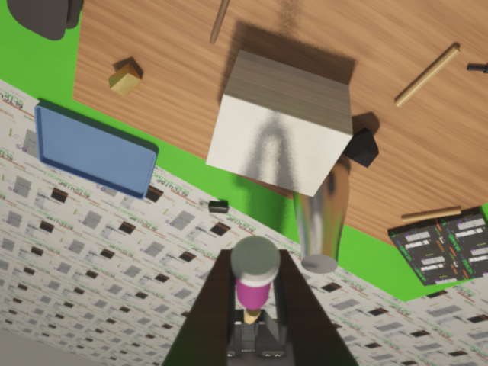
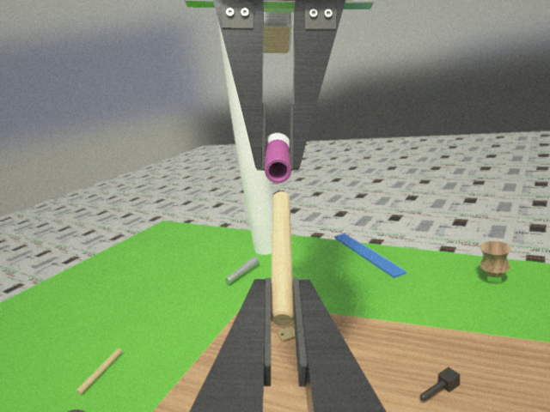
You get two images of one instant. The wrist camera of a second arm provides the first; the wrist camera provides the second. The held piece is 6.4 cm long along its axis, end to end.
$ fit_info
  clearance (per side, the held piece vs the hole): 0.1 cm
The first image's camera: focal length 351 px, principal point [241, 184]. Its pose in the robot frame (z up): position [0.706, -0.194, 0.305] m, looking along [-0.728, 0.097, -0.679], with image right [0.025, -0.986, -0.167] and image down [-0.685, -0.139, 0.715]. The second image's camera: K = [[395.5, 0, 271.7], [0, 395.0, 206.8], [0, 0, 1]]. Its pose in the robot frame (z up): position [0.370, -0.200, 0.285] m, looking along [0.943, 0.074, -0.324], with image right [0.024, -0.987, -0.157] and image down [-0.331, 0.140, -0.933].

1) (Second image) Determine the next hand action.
Swing the held piece's rear end 11.1° to the near side, pivoting on its leading end. Shift the held piece 1.1 mm left and 0.8 mm to the near side. Then guide it straight in.

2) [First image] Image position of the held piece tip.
[253, 310]

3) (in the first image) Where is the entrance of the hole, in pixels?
[252, 293]

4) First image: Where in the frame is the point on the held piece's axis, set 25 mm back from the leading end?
[251, 313]

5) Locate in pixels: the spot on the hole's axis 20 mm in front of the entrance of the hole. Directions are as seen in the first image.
[251, 306]

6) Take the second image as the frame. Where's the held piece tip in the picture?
[281, 197]

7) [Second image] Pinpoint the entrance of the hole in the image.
[278, 171]

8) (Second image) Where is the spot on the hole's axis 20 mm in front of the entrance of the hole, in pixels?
[278, 187]

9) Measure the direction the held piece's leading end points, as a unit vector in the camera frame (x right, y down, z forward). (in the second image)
[0.01, -0.63, 0.78]

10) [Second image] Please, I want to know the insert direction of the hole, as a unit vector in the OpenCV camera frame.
[0.00, -0.46, 0.89]

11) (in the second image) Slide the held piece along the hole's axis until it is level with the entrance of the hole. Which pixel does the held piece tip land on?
[280, 172]

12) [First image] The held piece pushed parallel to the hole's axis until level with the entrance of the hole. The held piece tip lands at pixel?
[255, 291]
